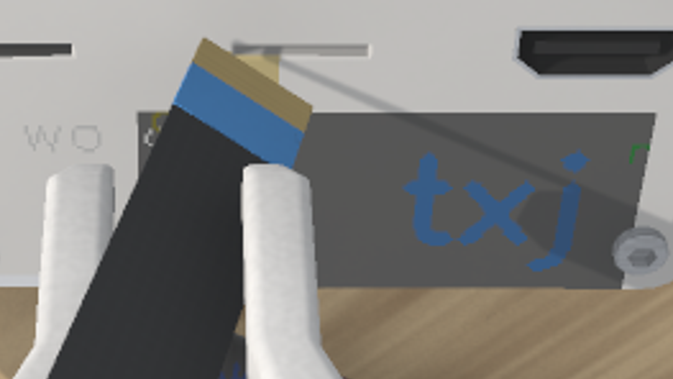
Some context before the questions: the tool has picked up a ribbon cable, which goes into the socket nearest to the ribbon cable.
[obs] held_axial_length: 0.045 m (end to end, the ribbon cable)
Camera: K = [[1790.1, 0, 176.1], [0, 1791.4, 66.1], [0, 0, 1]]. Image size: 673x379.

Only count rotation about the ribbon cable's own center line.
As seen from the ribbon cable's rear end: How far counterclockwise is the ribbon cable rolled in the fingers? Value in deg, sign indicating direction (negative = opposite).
-29

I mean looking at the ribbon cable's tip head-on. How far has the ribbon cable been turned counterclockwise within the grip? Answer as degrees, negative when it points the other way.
29

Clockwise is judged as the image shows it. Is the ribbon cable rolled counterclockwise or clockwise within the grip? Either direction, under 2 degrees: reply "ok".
clockwise

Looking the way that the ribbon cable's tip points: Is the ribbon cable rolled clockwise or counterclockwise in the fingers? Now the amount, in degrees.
29 degrees clockwise
